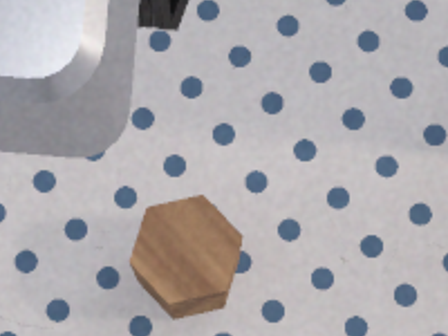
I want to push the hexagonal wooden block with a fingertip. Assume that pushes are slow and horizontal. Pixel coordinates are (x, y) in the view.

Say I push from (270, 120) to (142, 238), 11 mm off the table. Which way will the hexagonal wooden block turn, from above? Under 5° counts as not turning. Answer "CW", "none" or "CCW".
CCW
